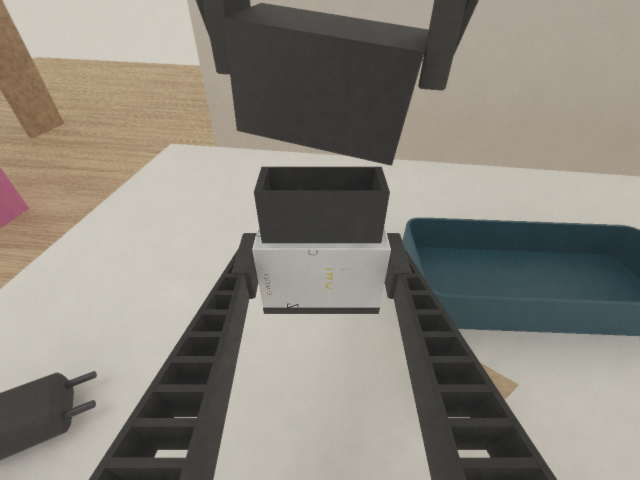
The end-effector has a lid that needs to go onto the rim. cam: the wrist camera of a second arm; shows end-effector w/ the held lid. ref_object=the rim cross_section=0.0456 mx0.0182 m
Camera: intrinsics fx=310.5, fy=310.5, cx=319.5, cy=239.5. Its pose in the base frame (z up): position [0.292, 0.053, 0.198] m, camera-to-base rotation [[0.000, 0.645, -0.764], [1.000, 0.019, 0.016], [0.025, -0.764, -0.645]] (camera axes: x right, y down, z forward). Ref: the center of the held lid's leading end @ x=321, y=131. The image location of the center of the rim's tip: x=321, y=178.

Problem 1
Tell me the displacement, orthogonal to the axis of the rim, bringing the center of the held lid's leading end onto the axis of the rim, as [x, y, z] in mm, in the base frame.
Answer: [6.0, -0.1, 0.0]

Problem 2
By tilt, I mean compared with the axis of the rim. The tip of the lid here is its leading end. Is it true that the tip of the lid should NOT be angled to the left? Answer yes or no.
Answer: yes

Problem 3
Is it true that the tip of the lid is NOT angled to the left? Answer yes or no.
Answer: no

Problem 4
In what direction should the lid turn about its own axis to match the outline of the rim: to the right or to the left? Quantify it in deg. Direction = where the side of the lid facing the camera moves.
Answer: 16° right

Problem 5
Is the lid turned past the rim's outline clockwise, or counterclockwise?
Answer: clockwise

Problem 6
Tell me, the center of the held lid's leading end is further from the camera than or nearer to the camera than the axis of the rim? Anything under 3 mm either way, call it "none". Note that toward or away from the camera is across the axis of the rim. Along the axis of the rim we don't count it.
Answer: Further

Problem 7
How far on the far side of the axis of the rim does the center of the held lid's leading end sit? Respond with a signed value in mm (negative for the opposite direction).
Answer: 6.0

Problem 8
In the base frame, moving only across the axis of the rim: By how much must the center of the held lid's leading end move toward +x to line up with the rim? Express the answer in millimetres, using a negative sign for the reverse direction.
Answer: 6.0

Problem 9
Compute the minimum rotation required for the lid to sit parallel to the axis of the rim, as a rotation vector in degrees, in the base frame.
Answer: [5, -6, 0]

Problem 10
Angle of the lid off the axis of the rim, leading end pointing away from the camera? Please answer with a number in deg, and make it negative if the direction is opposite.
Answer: 6

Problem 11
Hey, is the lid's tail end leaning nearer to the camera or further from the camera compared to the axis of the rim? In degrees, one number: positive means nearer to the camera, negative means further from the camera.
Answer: 6
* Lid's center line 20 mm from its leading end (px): x=327, y=67
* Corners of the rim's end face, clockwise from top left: x=261, y=166, x=381, y=166, x=390, y=192, x=253, y=192
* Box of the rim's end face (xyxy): [253, 166, 390, 192]
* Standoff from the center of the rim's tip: 14.6 mm
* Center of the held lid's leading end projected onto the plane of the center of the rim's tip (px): x=321, y=170
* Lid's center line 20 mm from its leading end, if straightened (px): x=322, y=65
